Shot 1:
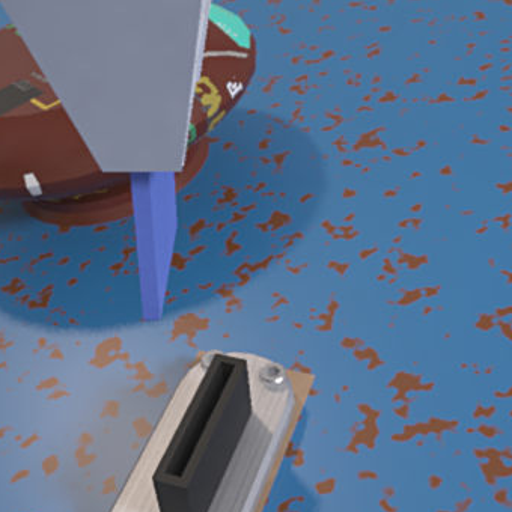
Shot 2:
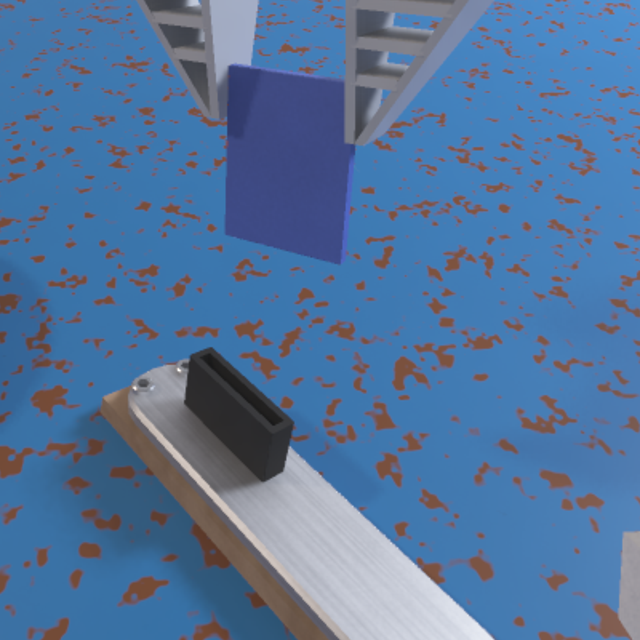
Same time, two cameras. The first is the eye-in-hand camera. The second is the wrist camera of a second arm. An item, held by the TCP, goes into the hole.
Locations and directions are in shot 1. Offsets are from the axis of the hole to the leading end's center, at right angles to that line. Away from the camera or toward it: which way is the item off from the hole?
toward
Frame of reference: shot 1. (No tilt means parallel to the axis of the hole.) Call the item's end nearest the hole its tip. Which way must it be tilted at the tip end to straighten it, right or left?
right
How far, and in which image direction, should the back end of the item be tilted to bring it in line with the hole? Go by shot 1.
5° to the left
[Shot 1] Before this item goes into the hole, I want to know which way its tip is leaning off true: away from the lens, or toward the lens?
Toward the lens
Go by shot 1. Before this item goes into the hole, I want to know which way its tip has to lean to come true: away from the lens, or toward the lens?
Away from the lens
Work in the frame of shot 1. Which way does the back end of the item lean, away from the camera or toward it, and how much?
Away from the camera, 8 degrees.
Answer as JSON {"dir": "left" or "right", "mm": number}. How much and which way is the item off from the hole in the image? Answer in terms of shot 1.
{"dir": "left", "mm": 2}
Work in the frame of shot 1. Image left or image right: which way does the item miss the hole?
Image left
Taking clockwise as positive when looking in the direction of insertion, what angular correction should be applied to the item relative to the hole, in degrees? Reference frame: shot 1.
19°
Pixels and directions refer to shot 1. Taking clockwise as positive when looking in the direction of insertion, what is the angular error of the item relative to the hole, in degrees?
-19°
